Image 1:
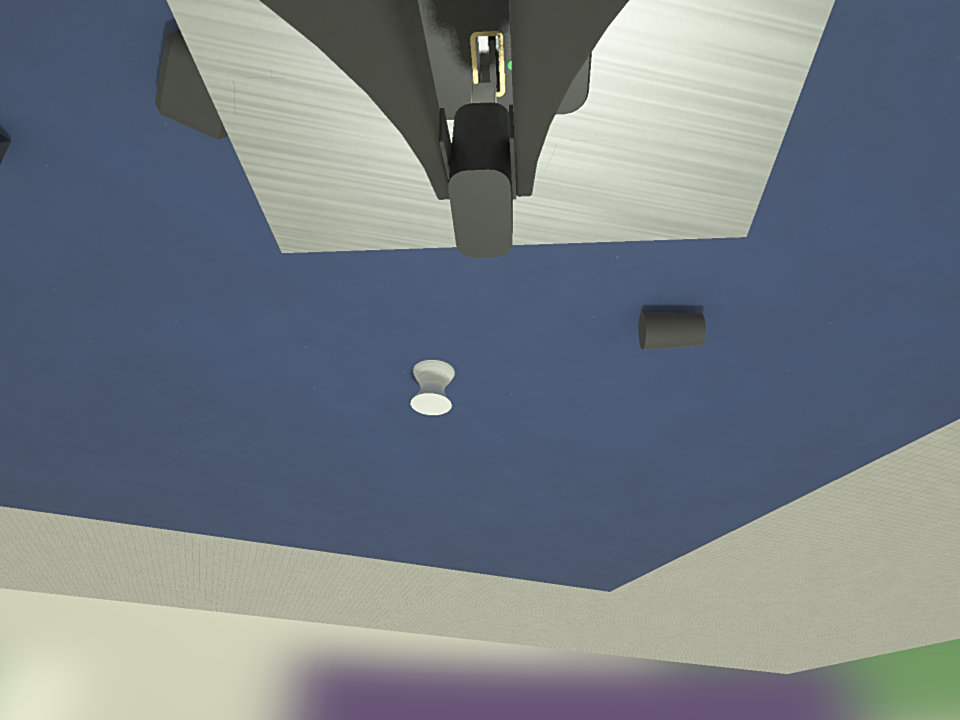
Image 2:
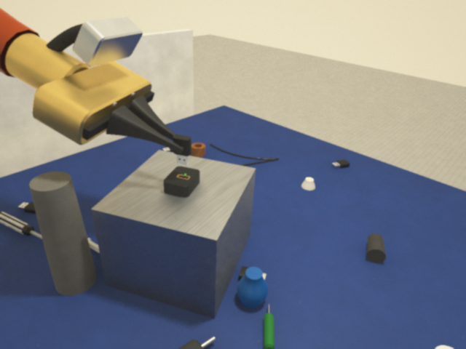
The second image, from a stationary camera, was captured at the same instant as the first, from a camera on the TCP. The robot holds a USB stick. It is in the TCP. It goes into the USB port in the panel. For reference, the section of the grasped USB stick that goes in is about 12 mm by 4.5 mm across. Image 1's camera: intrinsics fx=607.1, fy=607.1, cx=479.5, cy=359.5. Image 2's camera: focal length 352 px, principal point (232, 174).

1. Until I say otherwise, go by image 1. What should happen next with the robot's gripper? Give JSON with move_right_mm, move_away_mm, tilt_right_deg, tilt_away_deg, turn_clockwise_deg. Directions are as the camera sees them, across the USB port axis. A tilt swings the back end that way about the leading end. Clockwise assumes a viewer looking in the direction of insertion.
{"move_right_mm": 0.1, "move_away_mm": 0.0, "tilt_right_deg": 0, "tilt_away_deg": 0, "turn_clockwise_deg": 0}
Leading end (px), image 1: (486, 111)
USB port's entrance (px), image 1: (488, 65)
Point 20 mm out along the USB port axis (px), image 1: (486, 119)
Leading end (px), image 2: (182, 163)
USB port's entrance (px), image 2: (183, 176)
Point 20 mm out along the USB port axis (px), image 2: (182, 161)
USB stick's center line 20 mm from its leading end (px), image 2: (182, 146)
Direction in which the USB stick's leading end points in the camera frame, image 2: [-0.04, 0.86, 0.51]
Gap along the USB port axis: 0.0172 m
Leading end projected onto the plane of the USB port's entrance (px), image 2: (183, 176)
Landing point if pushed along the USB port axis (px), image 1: (487, 65)
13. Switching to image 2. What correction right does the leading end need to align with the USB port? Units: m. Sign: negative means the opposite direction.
0.0001
